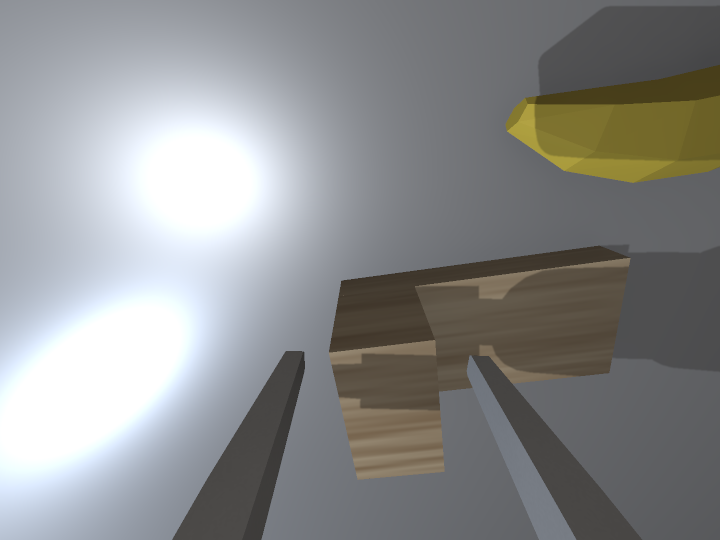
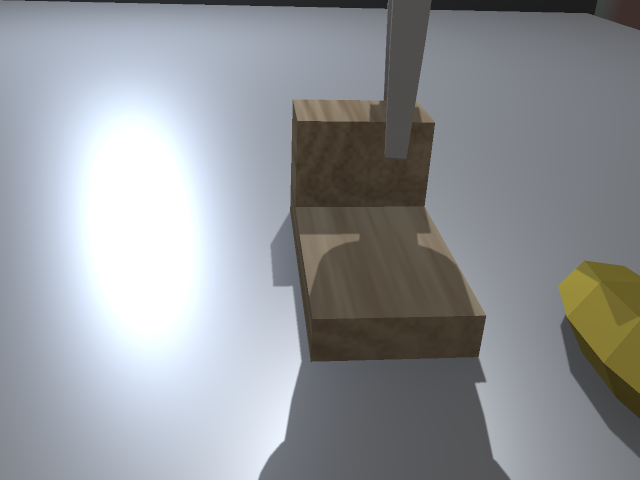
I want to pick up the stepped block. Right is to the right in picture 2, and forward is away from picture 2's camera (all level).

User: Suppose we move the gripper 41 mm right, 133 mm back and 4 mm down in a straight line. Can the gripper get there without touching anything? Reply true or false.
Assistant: false
